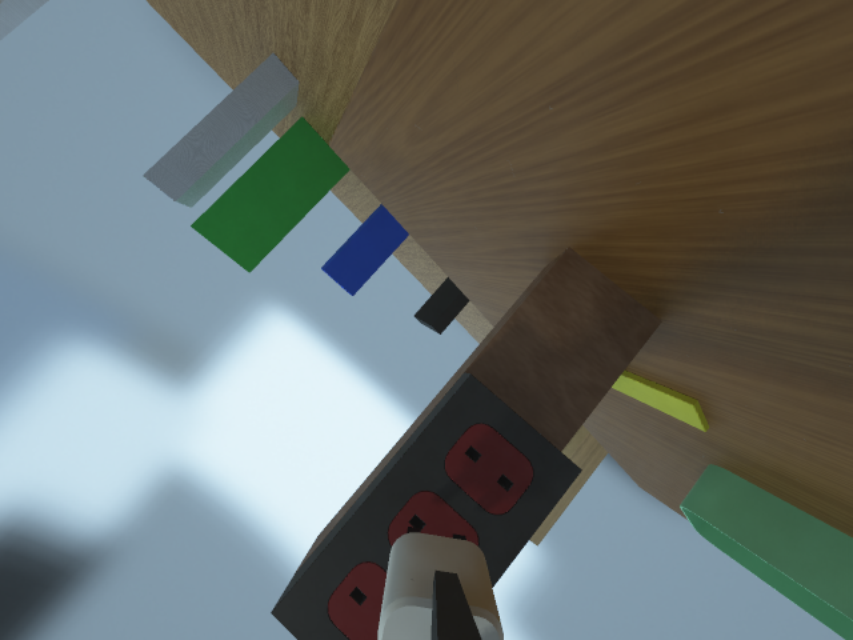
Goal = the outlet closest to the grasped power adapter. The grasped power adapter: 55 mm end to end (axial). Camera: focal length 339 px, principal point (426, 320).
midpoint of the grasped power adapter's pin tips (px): (436, 534)
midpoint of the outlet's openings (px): (433, 538)
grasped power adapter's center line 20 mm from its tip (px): (437, 564)
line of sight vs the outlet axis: 25°
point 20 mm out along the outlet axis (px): (434, 560)
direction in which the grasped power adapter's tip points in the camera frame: [0.00, 0.00, 1.00]
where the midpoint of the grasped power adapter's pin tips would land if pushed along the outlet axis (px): (435, 524)
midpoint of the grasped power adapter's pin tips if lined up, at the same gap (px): (434, 549)
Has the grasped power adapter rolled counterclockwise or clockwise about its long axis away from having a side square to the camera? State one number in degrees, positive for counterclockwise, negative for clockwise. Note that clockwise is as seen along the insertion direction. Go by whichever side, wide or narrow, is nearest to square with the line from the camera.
-12
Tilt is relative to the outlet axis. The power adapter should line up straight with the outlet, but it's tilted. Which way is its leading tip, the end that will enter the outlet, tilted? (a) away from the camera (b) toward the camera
b
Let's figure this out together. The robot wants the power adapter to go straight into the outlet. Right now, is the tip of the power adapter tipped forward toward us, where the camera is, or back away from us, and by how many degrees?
Forward toward us, 8 degrees.
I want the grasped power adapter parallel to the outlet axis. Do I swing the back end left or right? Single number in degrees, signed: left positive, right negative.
-1
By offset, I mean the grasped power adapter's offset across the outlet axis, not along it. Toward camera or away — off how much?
6.5 mm toward the camera.
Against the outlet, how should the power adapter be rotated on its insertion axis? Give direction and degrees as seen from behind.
Clockwise 32°
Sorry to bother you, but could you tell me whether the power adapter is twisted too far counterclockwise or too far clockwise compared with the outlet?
Counterclockwise
